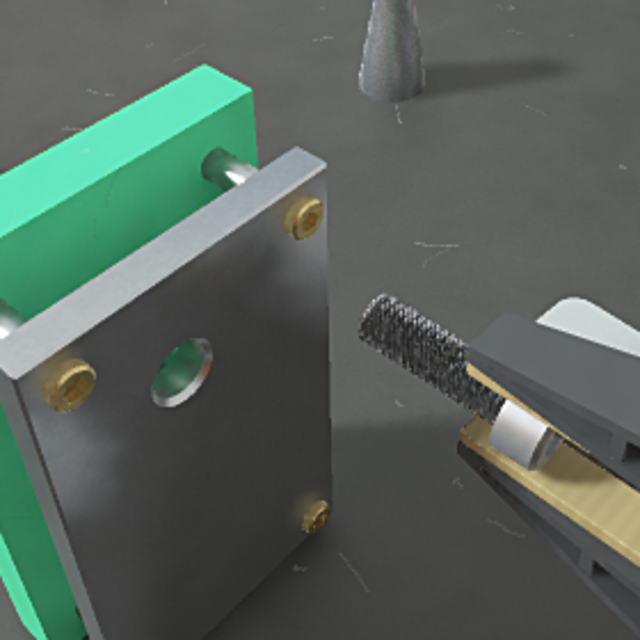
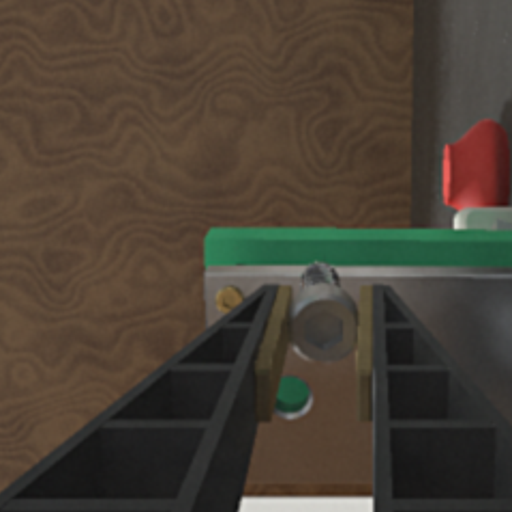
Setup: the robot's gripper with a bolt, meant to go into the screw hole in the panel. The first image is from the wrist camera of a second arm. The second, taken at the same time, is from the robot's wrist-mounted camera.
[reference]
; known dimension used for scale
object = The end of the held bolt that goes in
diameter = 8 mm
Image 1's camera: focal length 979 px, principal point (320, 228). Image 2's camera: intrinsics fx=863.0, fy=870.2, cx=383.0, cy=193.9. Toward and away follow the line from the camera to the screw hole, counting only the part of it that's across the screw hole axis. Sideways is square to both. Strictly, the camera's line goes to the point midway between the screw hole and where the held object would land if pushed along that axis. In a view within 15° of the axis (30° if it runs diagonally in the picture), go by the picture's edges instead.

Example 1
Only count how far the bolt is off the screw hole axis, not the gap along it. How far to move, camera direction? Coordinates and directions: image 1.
21.0 mm toward the camera.

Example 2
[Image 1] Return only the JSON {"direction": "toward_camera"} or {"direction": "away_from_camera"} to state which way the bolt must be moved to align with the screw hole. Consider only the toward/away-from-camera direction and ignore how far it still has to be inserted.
{"direction": "toward_camera"}

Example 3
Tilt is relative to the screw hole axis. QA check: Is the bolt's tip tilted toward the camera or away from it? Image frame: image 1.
The tip is tilted 5° toward the camera.

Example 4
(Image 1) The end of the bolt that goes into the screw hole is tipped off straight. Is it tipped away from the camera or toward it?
toward
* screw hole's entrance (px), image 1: (183, 372)
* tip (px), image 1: (372, 315)
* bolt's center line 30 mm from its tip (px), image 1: (553, 431)
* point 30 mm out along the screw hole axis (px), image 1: (360, 511)
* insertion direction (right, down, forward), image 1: [-0.73, -0.44, 0.52]
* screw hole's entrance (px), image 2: (289, 396)
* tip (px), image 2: (319, 280)
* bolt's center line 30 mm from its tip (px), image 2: (324, 328)
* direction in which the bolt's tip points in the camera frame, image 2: [-0.10, -0.17, 0.98]
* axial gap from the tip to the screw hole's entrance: 7.4 mm
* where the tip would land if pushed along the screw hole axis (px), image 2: (321, 269)
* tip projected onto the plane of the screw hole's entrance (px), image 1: (335, 291)
